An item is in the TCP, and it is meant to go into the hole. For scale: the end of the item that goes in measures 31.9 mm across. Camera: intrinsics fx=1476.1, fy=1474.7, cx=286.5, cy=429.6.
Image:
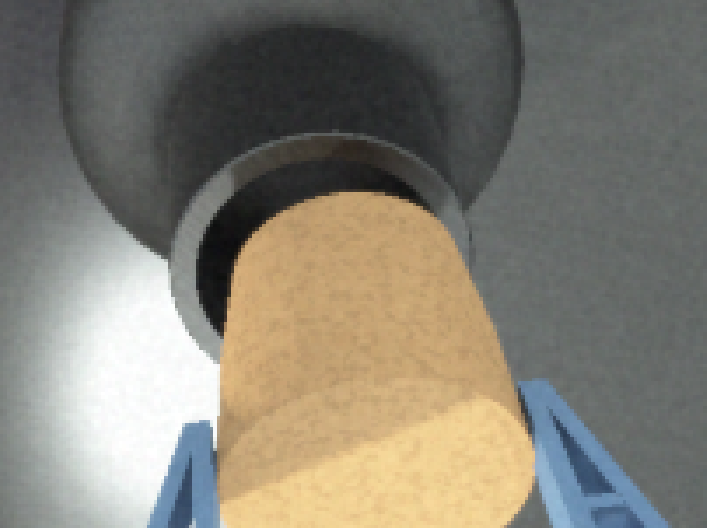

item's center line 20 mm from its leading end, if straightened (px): (364, 378)
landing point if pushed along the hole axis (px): (338, 234)
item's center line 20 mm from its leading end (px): (364, 405)
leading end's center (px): (346, 279)
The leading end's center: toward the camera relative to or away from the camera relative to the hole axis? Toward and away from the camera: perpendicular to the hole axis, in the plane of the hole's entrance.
toward
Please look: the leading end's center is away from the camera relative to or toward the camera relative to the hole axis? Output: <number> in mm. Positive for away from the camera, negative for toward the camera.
-5
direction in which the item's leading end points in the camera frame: [-0.07, -0.76, 0.65]
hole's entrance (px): (322, 272)
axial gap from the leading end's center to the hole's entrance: 11 mm
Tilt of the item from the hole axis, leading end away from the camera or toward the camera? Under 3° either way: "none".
toward
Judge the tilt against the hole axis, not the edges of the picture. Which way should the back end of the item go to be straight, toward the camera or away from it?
Toward the camera, by 12°.
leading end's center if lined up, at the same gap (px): (329, 319)
